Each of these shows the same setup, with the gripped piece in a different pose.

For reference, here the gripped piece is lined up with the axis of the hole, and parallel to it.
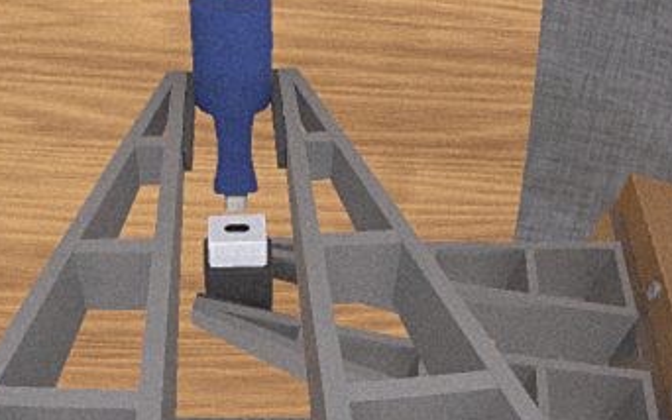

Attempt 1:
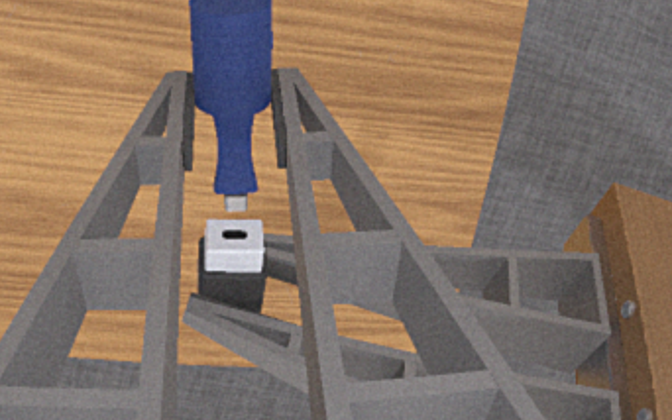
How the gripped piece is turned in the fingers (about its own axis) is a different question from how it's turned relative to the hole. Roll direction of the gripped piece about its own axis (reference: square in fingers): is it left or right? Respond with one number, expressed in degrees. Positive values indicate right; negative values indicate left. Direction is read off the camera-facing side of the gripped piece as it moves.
+1.3

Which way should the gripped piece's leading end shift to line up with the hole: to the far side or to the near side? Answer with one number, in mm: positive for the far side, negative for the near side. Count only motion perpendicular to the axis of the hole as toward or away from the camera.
-1.8
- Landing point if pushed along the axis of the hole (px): (234, 228)

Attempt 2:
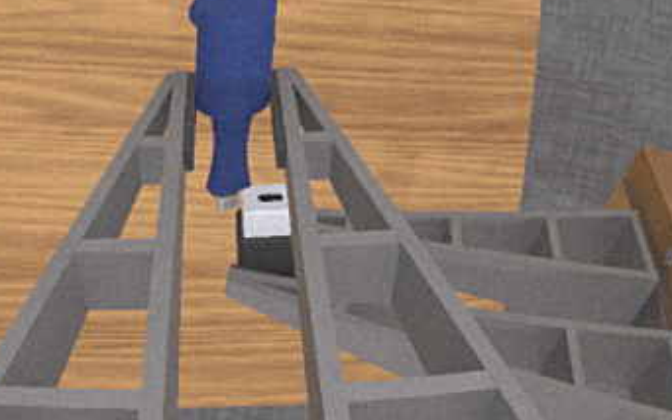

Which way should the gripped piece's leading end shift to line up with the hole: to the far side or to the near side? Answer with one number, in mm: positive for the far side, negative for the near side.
+4.1
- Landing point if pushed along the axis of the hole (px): (227, 210)
